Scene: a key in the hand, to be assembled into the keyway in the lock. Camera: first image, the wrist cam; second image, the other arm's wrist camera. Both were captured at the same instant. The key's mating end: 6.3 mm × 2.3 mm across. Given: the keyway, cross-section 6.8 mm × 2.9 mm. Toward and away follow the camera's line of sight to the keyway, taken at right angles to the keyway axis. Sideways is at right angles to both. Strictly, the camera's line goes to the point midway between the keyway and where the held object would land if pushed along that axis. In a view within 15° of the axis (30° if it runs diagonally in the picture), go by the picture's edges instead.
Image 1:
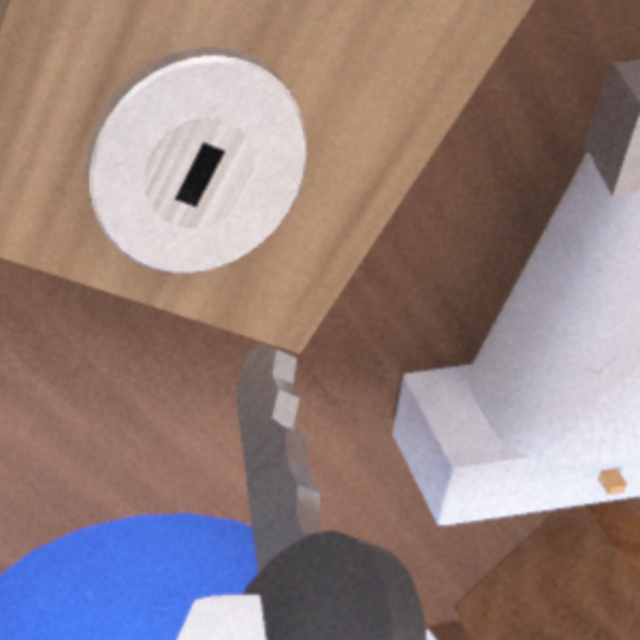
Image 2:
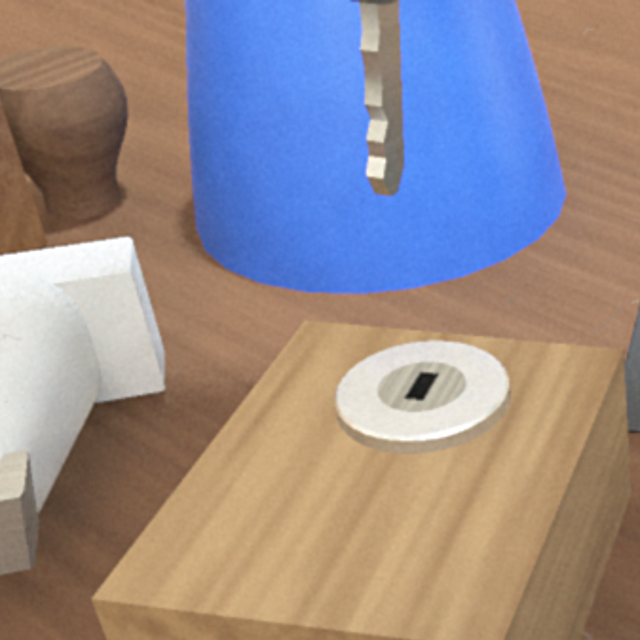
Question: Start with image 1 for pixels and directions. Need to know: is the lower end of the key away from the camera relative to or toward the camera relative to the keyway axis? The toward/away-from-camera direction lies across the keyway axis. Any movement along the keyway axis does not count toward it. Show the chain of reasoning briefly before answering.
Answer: Image 1: tip at (262, 352), keyway at (199, 175)
Image 2: tip at (386, 193), keyway at (421, 386)
Let g be the gap along the axis, d the offset away from image 1's camera, and s the offset to the right in image 1
s ≈ -0.9 mm
In image 1 it looks 16.6 mm out along the axis: 0.49 g + 0.87 d + 0.01 s = 16.6
In image 2 it looks 25.1 mm out along the axis: 0.83 g + 0.5 d - 0.23 s = 25.1
Solving: g = 28.0 mm, d = 3.3 mm
Answer: away
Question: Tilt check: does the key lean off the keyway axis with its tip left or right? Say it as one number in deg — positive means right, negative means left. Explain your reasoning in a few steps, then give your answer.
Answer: Tip at (262, 352)
30 mm back along its center line: (302, 625)
If it were straight, that would be at (357, 589)
The difference has a component of 65.4 px left
At about 13.37 px/mm, that's 65.4 / 13.37 = 4.9 mm
Its rear end leans asin(4.9 / 30) = 9° that way, so its tip points right
Answer: 9
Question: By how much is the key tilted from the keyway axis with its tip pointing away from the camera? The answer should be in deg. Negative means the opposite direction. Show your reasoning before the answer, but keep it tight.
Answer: If it were straight, the key would be seen about 39° from end-on
It's seen about 44° from end-on
Its rear end leans 44 - 39 = 5° away from the camera, so its tip points toward the camera
Answer: -5
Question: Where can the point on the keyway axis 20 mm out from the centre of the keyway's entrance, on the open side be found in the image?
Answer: (241, 275)
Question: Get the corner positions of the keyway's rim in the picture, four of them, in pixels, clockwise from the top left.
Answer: (202, 141), (226, 150), (196, 207), (173, 199)
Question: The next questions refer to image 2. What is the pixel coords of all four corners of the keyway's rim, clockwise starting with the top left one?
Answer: (420, 371), (439, 373), (423, 401), (403, 399)
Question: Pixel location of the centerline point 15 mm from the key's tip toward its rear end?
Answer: (381, 75)
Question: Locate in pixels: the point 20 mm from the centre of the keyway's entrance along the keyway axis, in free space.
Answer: (401, 259)
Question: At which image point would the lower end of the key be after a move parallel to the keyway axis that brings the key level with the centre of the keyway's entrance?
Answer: (415, 373)
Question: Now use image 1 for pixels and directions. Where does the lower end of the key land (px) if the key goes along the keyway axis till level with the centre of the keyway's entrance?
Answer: (202, 204)
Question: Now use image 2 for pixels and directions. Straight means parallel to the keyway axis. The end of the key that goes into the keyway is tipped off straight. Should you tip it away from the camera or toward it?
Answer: away
